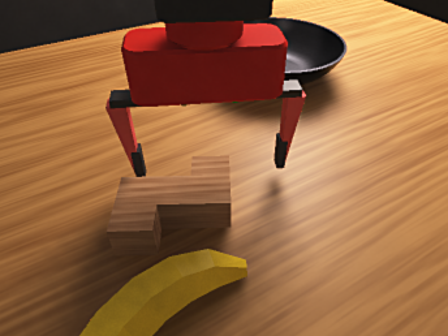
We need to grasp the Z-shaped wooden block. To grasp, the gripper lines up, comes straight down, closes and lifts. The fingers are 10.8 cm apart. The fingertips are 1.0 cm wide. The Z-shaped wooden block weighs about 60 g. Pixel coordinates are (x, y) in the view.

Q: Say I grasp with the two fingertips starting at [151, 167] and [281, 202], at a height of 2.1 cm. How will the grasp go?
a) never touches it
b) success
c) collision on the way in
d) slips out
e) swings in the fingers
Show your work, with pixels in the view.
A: Way in: clear.
The fingers overlap it by 0.6 cm from their tips.
Width at the pads: 3.5 cm
Once gripped, the pads press on it about 20° from head-on.
Weight: about 60 g
Center of mass: [176, 202], 2.7 cm horizontally from the middle of where it's gripped
The pads can hold that.
Answer: b
